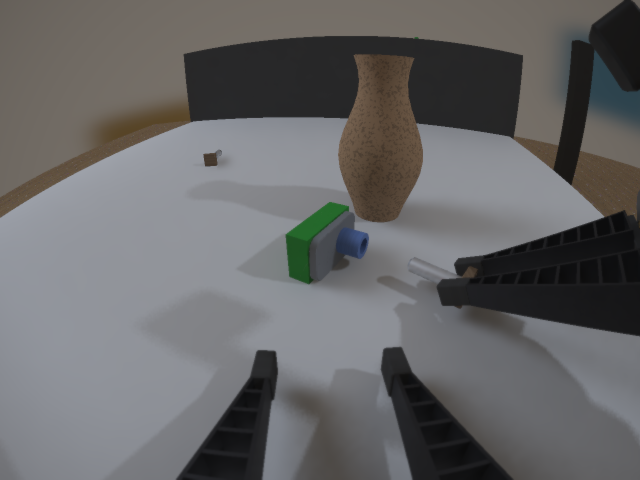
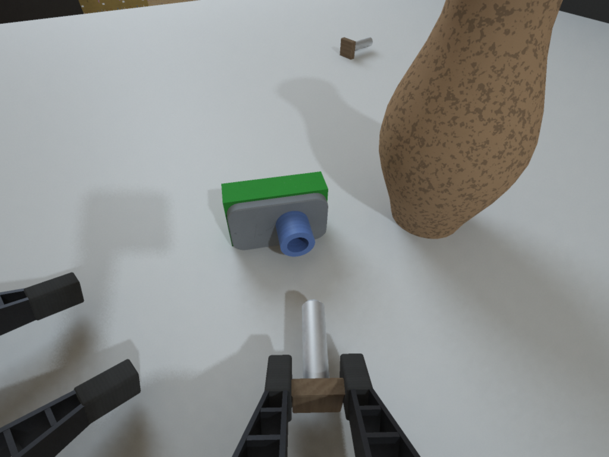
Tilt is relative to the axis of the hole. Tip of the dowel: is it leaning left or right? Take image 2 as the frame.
Right.
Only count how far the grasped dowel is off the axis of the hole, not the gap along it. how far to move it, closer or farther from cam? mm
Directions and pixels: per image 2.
closer, 2.8 mm
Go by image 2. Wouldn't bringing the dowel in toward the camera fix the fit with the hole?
Yes
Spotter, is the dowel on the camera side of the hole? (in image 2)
No
